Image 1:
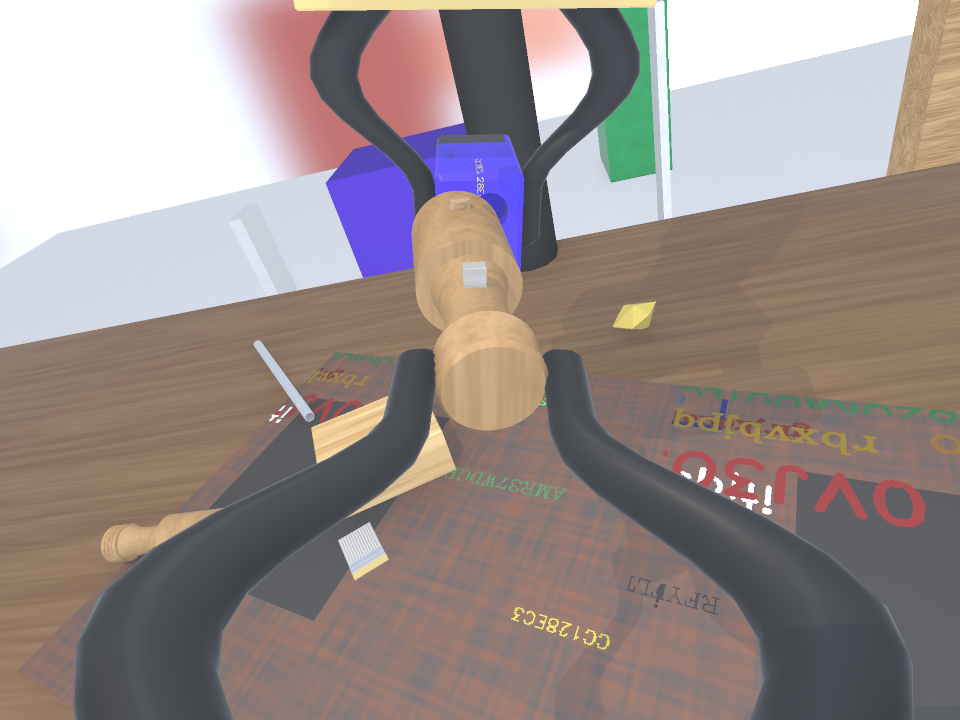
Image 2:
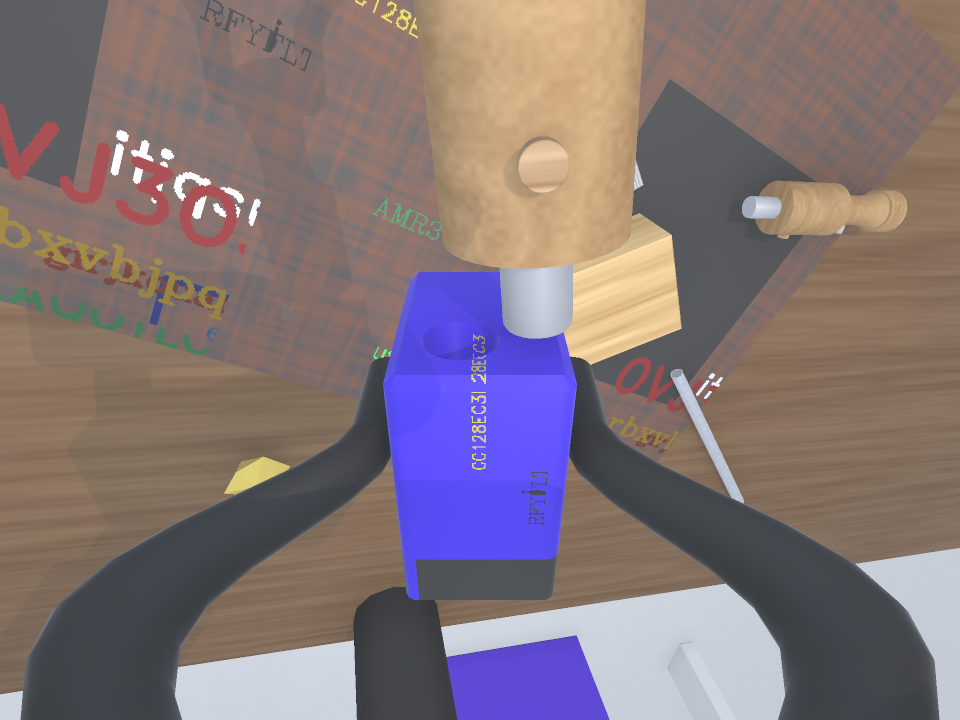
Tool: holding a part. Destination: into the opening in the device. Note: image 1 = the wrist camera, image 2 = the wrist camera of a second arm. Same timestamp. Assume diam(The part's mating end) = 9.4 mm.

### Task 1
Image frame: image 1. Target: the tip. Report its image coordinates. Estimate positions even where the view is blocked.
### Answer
[452, 216]
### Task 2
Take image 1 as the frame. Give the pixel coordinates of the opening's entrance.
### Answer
[489, 211]
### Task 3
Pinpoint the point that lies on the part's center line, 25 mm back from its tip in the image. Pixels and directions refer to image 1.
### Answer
[461, 254]
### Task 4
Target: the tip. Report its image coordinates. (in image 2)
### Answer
[537, 322]
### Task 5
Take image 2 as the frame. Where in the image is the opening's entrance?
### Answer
[460, 339]
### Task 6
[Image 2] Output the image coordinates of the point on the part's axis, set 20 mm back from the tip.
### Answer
[533, 172]
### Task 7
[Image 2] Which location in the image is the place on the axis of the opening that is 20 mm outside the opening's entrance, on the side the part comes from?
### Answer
[457, 194]
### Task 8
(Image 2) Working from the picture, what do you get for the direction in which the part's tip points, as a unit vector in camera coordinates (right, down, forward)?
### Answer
[0.08, 0.85, 0.53]
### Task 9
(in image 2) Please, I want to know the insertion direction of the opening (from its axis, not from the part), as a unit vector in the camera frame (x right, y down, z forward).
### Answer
[0.00, 0.85, 0.53]
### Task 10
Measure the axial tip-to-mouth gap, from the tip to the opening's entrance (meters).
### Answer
0.003
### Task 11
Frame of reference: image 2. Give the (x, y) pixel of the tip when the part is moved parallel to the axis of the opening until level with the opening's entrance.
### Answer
[536, 338]
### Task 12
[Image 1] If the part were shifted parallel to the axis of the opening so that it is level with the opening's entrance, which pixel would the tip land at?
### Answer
[452, 213]
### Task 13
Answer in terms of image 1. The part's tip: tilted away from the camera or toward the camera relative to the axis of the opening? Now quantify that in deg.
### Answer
1° toward
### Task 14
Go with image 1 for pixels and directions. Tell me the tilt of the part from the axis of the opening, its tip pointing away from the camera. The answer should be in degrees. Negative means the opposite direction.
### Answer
-1
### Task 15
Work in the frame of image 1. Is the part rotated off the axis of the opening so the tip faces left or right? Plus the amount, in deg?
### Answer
5° left
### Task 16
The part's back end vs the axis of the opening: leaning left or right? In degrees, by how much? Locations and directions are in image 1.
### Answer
5° right
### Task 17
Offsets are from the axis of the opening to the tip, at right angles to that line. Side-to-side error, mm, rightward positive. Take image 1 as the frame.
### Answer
-11 mm
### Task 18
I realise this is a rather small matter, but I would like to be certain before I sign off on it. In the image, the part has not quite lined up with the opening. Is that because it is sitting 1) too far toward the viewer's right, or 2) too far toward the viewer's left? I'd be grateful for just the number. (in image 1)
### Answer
2
